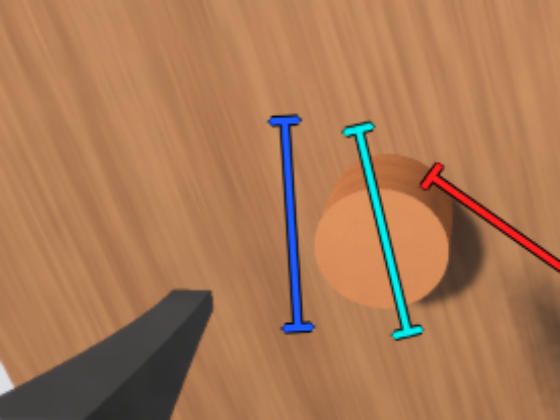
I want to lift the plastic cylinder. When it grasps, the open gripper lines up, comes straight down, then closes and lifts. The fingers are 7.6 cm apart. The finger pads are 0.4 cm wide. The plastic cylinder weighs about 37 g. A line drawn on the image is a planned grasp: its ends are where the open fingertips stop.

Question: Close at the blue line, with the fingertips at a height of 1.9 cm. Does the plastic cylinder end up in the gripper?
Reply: No.
